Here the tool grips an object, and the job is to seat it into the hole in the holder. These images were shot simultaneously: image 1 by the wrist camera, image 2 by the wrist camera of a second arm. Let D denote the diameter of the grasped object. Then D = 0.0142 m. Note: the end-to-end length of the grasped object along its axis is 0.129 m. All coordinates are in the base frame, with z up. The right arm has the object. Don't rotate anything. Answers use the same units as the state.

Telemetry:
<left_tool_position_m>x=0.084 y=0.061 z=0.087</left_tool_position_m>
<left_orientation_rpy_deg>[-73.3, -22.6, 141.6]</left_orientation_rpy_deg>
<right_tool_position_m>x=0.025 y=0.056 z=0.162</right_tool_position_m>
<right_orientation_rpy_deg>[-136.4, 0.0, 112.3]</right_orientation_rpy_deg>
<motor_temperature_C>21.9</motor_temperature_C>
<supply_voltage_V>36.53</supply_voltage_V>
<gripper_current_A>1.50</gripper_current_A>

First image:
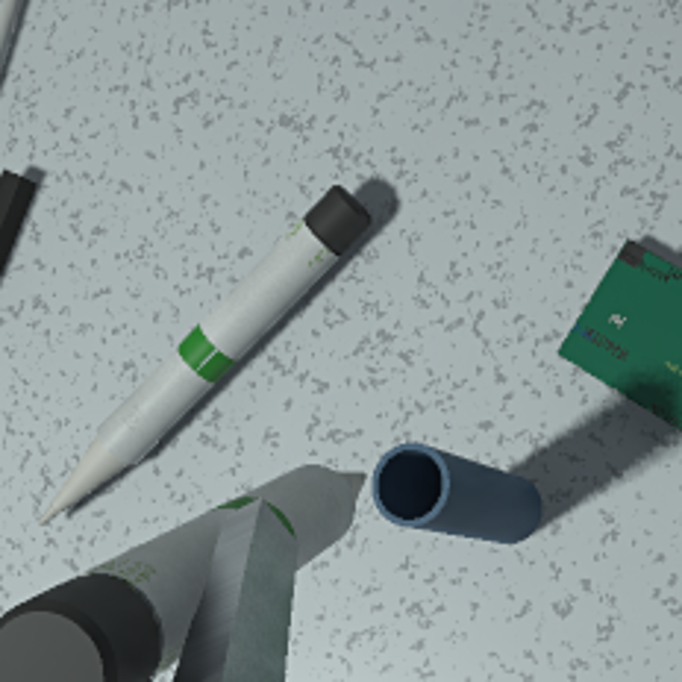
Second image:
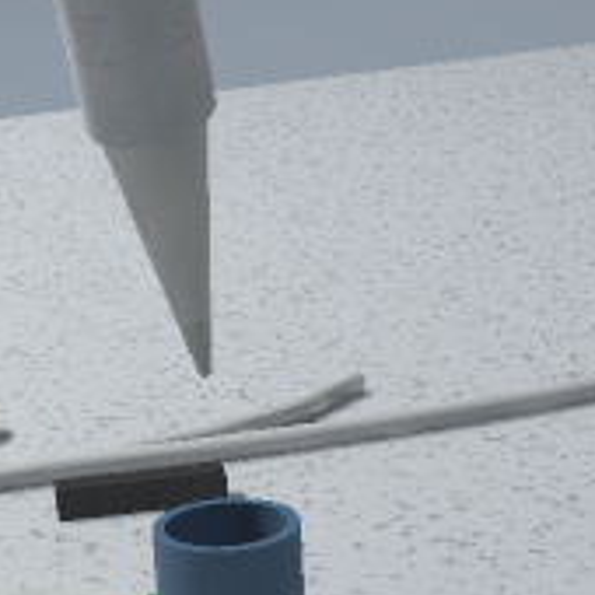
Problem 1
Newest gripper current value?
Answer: 1.50 A
